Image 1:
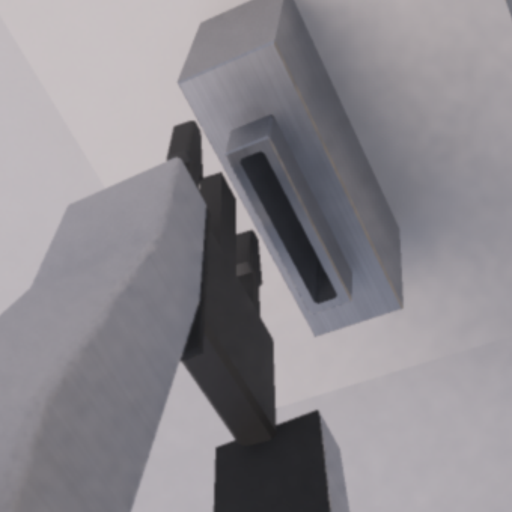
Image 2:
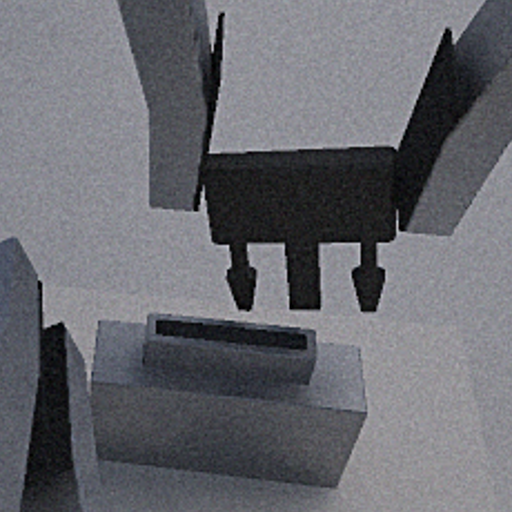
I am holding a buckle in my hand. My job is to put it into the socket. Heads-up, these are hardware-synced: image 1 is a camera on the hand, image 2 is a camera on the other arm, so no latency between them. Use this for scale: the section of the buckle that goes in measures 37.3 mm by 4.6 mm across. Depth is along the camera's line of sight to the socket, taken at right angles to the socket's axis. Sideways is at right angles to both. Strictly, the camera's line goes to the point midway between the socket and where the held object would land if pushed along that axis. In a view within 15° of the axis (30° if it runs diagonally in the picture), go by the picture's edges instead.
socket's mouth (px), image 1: [290, 231]
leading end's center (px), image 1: [218, 186]
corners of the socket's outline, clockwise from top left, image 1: [238, 159], [263, 149], [338, 297], [315, 305]
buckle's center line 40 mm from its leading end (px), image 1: [214, 340]
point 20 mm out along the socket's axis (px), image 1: [284, 284]
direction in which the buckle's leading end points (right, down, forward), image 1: [0.00, -0.71, 0.71]
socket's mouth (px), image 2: [230, 334]
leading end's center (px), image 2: [305, 304]
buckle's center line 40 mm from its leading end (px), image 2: [298, 185]
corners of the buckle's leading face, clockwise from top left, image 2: [239, 297], [376, 298], [376, 312], [237, 310]
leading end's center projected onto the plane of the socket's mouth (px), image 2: [301, 320]
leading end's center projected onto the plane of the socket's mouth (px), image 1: [221, 172]

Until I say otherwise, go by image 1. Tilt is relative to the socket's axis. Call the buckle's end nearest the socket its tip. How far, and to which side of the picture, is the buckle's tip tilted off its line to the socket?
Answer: 8° to the left

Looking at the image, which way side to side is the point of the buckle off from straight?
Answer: Left

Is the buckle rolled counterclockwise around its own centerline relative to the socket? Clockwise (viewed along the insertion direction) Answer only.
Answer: no

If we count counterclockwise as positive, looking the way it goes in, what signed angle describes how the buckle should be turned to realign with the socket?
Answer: 5°

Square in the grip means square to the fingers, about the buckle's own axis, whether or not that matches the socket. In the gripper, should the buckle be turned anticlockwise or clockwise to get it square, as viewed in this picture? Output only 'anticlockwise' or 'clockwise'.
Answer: anticlockwise

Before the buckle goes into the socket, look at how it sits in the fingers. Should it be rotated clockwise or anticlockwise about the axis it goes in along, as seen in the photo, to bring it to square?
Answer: It should be rotated anticlockwise.

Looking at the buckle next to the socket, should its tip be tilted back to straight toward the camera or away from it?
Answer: Its tip should be tilted back away from the camera.

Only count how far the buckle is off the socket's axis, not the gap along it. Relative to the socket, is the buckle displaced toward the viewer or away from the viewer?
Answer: Toward the viewer

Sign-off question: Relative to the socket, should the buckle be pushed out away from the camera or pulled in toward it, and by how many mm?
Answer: Out away from the camera, 10.6 mm
